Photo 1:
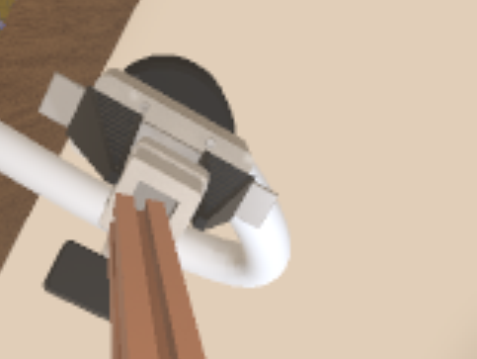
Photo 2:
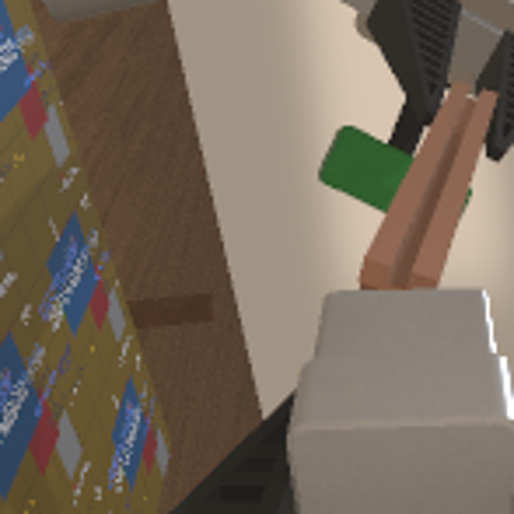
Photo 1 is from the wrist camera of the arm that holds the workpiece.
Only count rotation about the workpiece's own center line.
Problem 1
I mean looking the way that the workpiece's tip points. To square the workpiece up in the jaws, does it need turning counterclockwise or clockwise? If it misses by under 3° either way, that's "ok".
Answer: counterclockwise

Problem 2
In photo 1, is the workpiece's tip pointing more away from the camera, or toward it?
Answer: away

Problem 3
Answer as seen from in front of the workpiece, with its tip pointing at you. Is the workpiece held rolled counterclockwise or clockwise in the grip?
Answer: counterclockwise
